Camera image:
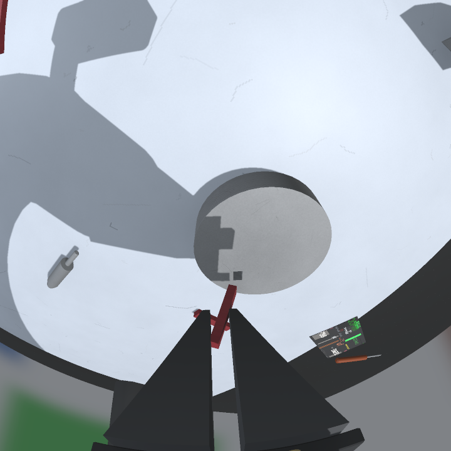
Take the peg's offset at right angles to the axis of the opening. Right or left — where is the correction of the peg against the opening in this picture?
Right
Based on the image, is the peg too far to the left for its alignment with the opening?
Yes
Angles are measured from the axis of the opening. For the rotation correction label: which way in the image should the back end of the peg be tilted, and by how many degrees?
Right, 17°
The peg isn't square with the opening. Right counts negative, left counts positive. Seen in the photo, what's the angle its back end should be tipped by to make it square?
-17°
